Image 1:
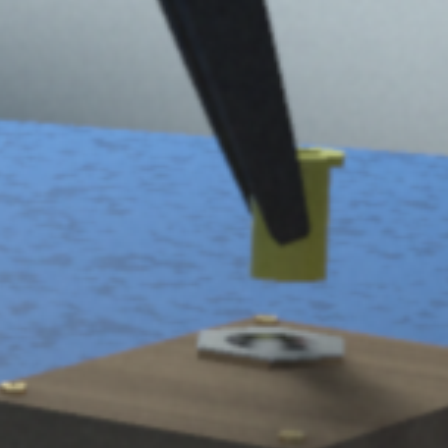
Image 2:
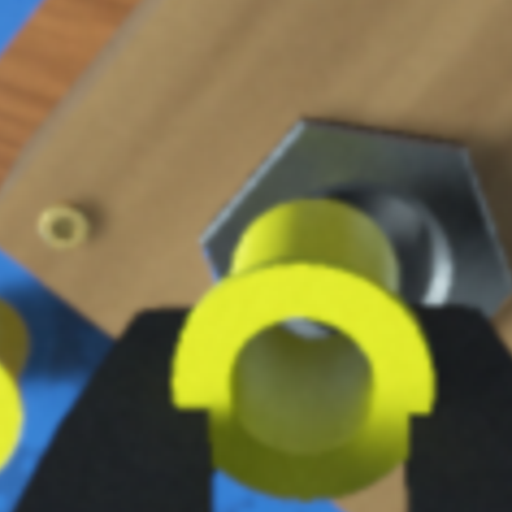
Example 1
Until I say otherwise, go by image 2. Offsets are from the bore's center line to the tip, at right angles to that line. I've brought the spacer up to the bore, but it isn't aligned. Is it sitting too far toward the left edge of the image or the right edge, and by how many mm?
The left edge, 3.5 mm
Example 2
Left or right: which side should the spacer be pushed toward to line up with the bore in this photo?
right
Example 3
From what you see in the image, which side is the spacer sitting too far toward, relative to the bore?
The left
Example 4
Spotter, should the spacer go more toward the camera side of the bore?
No
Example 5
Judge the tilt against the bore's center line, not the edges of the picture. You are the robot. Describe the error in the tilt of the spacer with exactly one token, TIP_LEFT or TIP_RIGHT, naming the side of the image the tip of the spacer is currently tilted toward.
TIP_RIGHT
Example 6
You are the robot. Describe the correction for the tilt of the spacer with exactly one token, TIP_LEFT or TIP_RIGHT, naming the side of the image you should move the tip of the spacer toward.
TIP_LEFT
